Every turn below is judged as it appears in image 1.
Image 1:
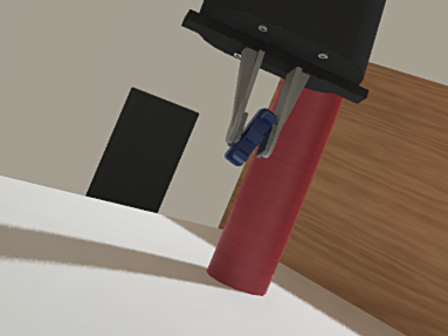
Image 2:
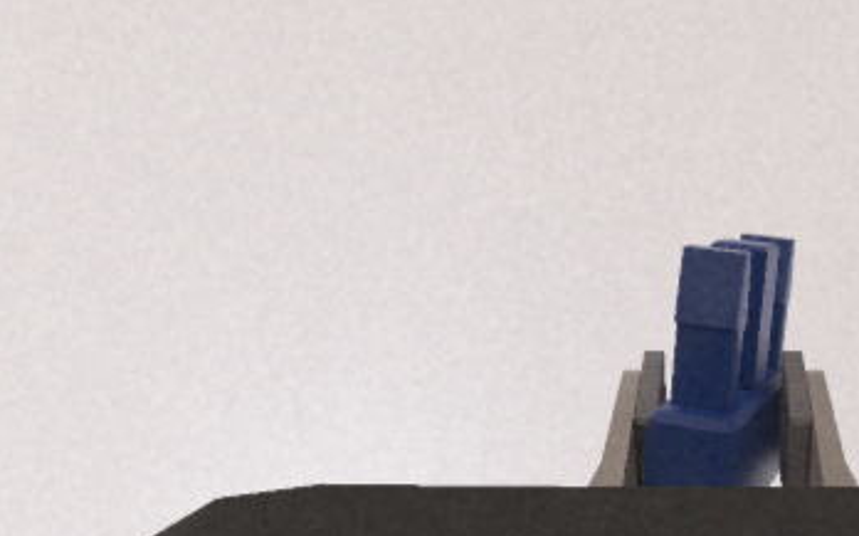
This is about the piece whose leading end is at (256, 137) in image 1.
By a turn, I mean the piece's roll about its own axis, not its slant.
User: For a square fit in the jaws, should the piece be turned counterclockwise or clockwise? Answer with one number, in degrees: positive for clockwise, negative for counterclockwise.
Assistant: -15
